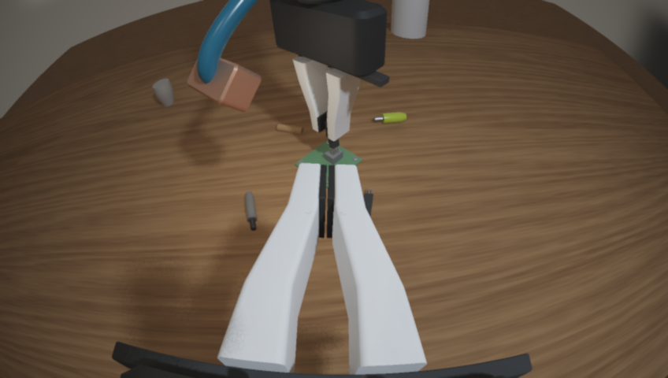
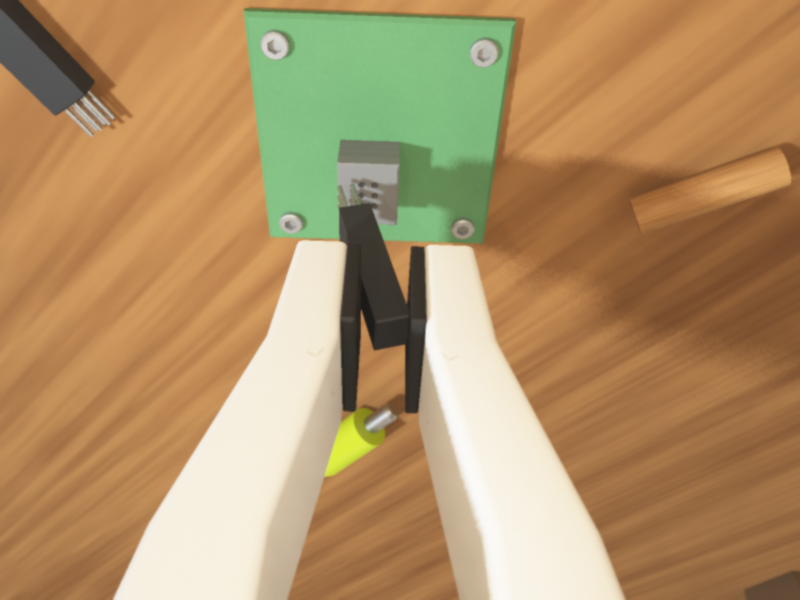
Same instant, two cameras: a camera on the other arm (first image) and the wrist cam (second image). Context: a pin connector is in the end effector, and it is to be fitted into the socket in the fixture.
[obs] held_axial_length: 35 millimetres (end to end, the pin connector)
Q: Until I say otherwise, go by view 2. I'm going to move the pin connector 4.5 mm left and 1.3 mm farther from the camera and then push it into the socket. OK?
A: No. That move goes the wrong way. Swing the pin connector's back end 17° left and 8° closer to the camera, pivoting on its tip. Move the pin connector 4.5 mm right and 1.3 mm farther from the camera. Then guide it straight in.

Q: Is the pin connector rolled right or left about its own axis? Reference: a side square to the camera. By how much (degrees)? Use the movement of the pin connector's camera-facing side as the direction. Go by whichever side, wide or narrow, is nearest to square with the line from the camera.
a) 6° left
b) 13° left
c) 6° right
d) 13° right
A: d
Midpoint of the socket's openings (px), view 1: (333, 152)
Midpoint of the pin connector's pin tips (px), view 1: (335, 152)
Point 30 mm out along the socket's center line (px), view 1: (332, 129)
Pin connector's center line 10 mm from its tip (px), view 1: (334, 144)
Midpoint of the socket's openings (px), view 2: (368, 196)
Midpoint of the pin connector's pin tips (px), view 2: (345, 195)
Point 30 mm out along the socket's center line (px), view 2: (361, 295)
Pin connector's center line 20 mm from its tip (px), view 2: (370, 269)
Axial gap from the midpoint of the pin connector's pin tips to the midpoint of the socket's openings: 2.6 mm
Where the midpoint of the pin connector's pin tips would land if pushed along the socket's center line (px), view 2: (346, 188)
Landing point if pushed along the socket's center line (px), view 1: (335, 154)

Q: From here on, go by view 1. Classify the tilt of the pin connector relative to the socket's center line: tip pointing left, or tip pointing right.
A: Right

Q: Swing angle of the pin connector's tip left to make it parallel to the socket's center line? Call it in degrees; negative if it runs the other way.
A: 5
